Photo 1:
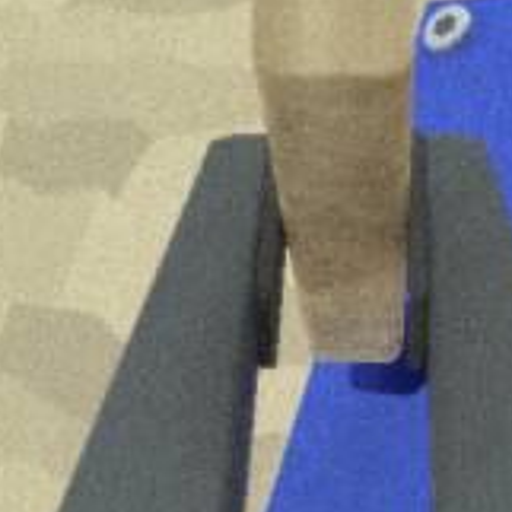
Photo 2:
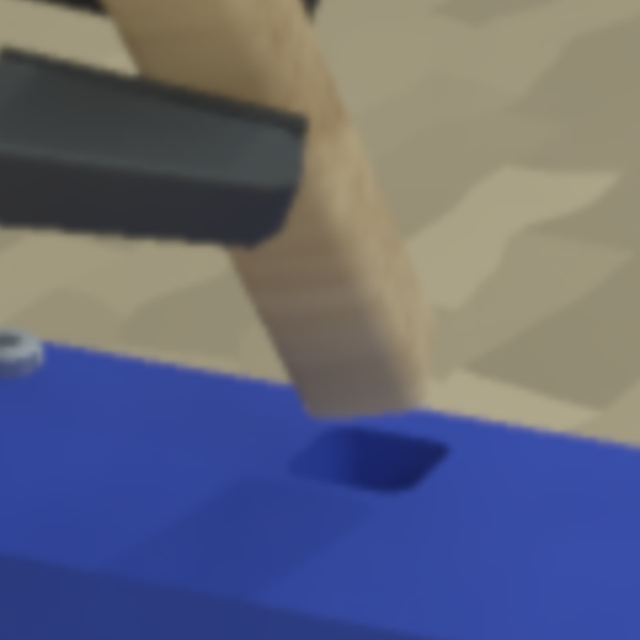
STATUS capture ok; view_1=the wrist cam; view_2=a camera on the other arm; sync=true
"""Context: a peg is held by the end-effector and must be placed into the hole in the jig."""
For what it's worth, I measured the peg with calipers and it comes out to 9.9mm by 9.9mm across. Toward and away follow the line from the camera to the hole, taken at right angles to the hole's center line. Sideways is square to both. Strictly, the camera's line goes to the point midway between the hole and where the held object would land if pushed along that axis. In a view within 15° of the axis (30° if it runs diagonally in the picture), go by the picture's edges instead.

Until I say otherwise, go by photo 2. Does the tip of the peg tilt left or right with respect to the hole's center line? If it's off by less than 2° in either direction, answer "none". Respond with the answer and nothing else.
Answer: right
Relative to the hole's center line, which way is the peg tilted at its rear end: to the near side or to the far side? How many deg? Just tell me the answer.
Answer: 32° to the near side
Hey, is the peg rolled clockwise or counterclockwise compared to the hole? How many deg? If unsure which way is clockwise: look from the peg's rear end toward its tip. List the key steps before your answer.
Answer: Across its tip, its midline runs from [306, 367] to [432, 354]
Matched to the hole, that would run from [310, 352] to [428, 369]
So it's rolled about 15° counterclockwise
So: 15° counterclockwise
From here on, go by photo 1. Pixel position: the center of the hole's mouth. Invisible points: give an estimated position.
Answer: [395, 347]
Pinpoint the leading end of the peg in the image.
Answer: [354, 316]
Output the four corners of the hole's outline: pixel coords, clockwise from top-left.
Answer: [370, 301], [449, 304], [422, 397], [342, 390]
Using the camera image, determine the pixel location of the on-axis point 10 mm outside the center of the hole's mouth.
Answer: [343, 308]
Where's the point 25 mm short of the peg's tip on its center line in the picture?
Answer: [349, 233]
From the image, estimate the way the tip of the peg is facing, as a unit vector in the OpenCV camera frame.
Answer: [0.03, 0.35, 0.94]
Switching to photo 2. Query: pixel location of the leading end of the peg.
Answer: [369, 361]
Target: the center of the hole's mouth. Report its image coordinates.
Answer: [368, 458]
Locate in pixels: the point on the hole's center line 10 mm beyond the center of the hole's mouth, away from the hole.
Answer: [367, 335]
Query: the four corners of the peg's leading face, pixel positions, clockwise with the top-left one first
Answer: [311, 312], [436, 300], [427, 410], [301, 422]
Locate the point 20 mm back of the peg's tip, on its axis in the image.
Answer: [293, 197]
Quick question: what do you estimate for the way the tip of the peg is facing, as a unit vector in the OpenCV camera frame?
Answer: [0.25, 0.38, 0.89]
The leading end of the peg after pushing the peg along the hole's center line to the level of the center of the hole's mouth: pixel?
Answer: [369, 459]
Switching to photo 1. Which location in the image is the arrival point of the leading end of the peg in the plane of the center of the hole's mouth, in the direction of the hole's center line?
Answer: [395, 346]
